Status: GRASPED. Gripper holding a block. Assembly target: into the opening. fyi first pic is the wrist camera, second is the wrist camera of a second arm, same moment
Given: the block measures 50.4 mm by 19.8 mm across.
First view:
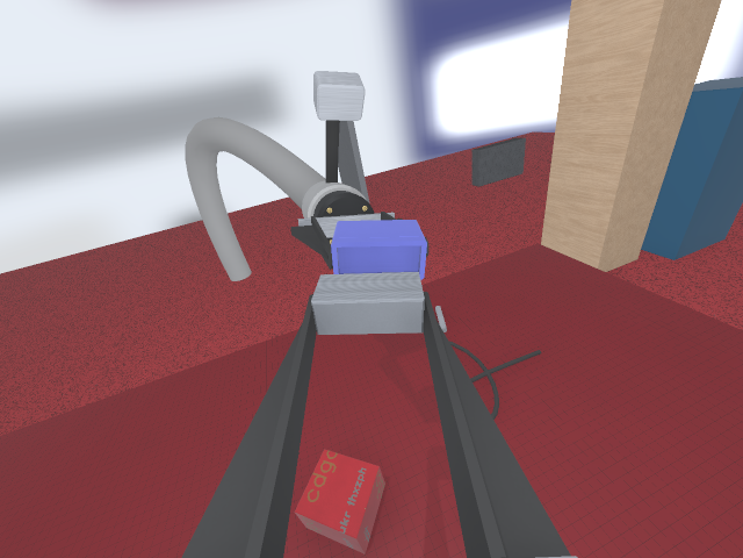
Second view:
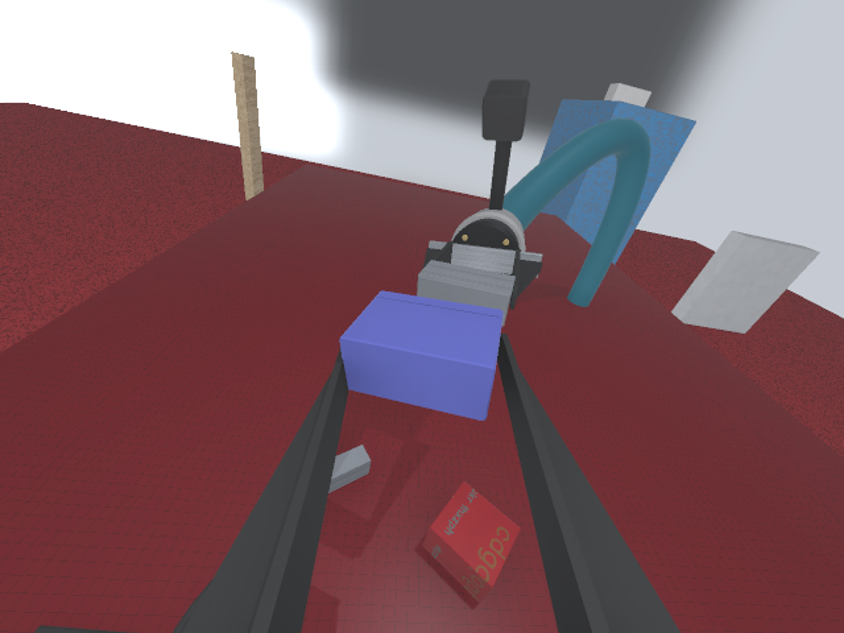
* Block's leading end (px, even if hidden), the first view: (370, 288)
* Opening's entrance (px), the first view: (379, 261)
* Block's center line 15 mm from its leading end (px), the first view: (369, 305)
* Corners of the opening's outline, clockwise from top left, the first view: (336, 247), (421, 245), (419, 275), (339, 277)
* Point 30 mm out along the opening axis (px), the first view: (381, 287)
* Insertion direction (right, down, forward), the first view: [-0.03, -0.50, 0.87]
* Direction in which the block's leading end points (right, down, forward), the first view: [0.02, -0.51, 0.86]
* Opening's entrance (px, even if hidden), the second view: (437, 324)
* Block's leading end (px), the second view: (460, 301)
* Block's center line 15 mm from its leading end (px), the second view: (466, 289)
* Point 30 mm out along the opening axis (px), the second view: (450, 295)
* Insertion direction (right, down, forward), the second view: [-0.27, 0.50, -0.83]
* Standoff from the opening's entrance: 28.2 mm
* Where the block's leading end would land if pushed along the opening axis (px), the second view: (449, 329)
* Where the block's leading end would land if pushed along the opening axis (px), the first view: (369, 263)
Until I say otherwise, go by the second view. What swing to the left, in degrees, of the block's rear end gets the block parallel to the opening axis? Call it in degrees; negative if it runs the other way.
3
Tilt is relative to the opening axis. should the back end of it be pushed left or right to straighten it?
left
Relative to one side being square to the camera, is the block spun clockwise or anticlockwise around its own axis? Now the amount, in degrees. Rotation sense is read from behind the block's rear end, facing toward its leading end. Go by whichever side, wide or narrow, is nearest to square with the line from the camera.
17° clockwise
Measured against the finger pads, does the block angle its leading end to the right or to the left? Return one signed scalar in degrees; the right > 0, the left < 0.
-3
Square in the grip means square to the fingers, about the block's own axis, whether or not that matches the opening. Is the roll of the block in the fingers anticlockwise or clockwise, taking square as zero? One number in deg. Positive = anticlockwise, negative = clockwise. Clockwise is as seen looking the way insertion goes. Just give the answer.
2
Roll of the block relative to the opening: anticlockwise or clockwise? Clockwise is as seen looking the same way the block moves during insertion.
Anticlockwise
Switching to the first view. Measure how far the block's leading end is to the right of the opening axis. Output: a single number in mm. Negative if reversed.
-5.9
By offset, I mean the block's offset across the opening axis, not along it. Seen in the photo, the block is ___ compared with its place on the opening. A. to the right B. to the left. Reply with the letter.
B
